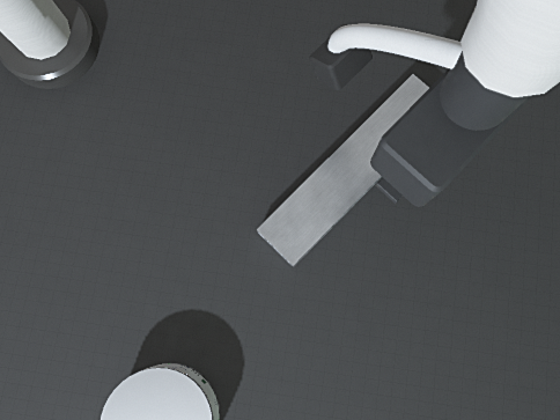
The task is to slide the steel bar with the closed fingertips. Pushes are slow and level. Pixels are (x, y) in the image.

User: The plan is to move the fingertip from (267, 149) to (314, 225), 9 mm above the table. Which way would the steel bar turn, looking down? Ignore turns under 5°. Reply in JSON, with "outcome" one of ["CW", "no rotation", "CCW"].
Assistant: {"outcome": "CCW"}
